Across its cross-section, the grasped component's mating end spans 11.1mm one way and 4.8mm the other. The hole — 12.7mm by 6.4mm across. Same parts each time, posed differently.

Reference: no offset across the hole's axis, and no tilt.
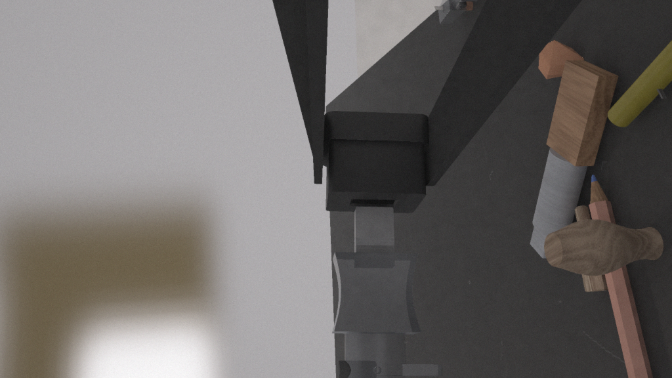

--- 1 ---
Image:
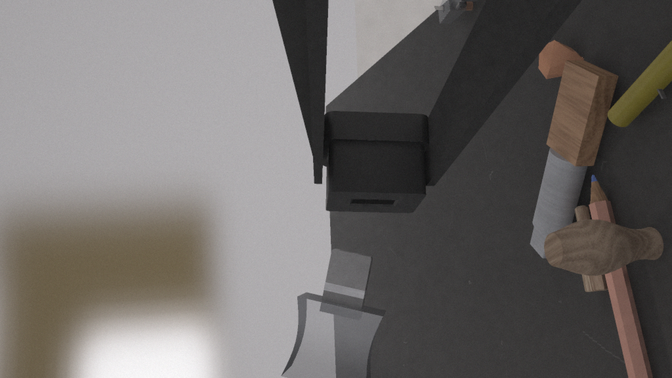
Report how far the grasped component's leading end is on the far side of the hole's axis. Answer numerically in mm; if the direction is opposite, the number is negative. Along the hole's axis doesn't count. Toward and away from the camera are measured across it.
-7.8
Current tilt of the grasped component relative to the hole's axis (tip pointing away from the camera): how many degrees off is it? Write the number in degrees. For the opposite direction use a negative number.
-14
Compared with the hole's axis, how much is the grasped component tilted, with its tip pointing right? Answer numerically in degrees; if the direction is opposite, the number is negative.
12
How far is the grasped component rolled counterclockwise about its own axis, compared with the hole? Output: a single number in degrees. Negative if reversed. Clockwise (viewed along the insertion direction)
12
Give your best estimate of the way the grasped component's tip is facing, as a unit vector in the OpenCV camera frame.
[0.20, -0.98, 0.06]

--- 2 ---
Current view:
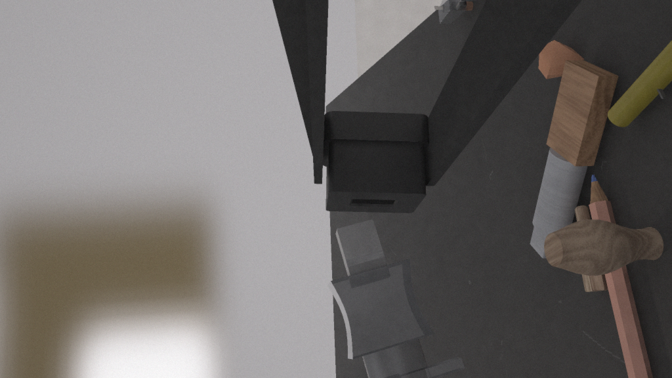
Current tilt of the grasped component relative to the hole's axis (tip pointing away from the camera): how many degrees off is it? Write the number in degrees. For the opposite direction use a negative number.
-4
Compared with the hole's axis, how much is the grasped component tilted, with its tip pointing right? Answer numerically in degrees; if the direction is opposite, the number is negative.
-16
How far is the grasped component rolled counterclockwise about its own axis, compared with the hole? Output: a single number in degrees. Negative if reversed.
-2
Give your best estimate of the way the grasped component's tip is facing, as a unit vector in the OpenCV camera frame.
[-0.28, -0.93, 0.25]

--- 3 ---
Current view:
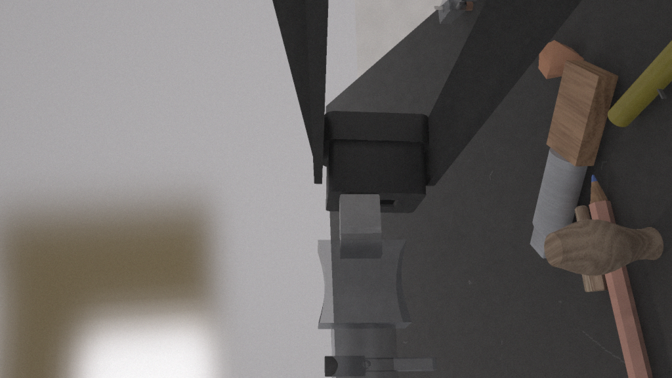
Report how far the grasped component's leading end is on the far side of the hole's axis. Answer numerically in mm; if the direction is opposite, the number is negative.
-8.9
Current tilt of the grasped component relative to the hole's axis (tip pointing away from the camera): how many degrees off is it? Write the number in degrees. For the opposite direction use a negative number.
4
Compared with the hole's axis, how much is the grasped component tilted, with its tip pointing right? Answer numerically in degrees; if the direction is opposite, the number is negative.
-2
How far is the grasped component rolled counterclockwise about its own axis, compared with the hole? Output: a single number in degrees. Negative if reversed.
1
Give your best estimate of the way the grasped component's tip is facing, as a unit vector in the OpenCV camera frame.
[-0.02, -0.93, 0.37]
